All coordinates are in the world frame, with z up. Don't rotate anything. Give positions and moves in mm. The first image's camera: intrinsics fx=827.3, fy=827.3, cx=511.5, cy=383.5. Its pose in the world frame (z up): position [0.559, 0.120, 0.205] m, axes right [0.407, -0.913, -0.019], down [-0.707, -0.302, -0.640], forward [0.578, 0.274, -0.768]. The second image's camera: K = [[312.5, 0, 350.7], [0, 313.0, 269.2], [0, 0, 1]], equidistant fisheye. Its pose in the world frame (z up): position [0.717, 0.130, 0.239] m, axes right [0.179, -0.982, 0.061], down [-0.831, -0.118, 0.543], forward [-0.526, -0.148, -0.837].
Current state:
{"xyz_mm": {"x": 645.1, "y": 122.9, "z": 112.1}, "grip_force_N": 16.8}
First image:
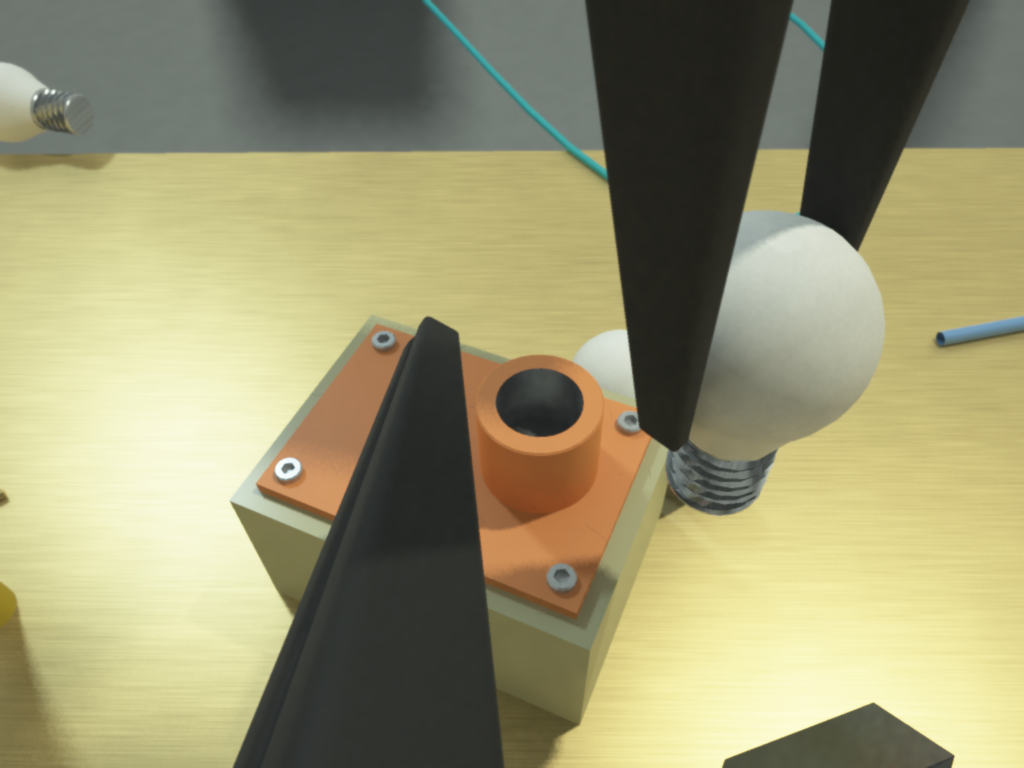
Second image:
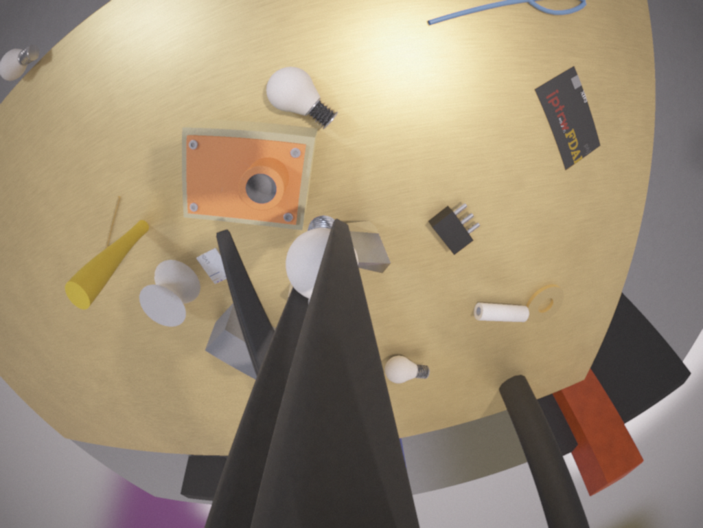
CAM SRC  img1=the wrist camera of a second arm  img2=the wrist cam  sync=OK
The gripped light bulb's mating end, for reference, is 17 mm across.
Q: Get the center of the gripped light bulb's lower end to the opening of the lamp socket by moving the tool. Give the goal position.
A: {"x": 658.7, "y": 160.9, "z": 98.3}
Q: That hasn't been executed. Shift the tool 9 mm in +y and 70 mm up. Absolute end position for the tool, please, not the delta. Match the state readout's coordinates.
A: {"x": 645.1, "y": 131.9, "z": 182.1}
